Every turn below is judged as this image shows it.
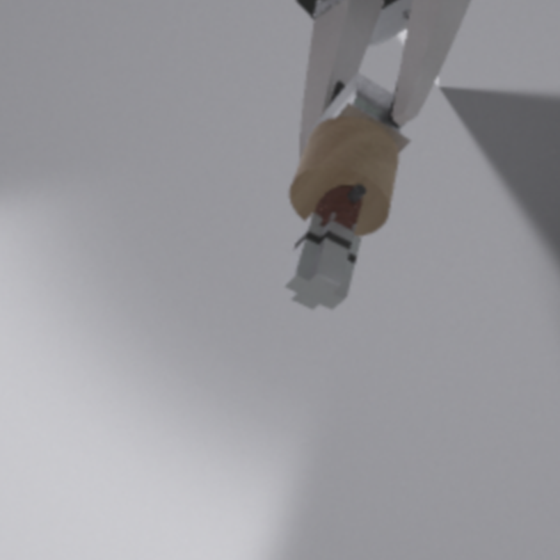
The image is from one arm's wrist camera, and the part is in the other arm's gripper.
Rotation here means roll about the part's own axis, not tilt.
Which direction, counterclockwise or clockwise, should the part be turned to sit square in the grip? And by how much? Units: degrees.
18° clockwise
